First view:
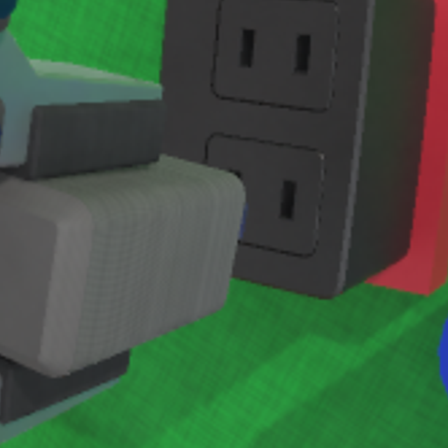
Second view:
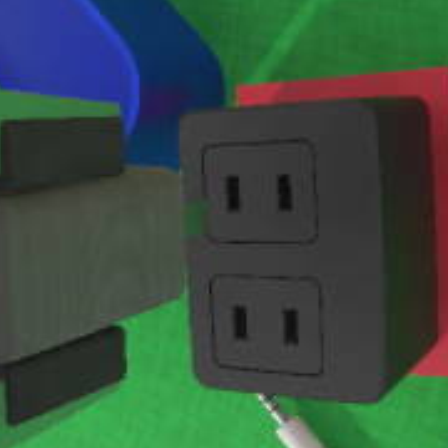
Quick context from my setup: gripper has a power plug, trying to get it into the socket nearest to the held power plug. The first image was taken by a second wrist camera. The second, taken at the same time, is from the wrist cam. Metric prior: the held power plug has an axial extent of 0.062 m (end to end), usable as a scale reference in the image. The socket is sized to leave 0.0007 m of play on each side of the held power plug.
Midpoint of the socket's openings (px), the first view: (259, 194)
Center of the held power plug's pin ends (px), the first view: (211, 210)
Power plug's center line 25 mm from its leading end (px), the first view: (135, 227)
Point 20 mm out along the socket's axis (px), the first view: (209, 206)
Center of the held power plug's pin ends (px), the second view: (179, 211)
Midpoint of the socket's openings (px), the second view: (258, 193)
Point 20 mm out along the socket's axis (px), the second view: (211, 203)
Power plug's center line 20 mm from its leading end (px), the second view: (114, 228)
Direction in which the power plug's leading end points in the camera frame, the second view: [0.61, -0.03, 0.79]
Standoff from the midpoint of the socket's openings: 25.7 mm
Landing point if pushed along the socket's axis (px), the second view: (242, 196)
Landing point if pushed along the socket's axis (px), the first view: (276, 194)
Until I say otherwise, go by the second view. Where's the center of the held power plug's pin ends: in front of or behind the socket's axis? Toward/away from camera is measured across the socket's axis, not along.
Behind
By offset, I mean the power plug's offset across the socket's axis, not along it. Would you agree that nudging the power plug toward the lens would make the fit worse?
No
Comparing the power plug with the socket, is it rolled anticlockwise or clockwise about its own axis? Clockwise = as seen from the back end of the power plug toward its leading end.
Clockwise
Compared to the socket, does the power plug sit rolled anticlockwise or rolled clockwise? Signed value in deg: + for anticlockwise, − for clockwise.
-4
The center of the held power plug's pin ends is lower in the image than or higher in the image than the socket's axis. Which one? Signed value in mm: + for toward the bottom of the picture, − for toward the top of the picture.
0.0
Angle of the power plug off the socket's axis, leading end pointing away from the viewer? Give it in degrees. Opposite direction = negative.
-3
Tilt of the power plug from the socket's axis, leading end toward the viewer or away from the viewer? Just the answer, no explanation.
Toward
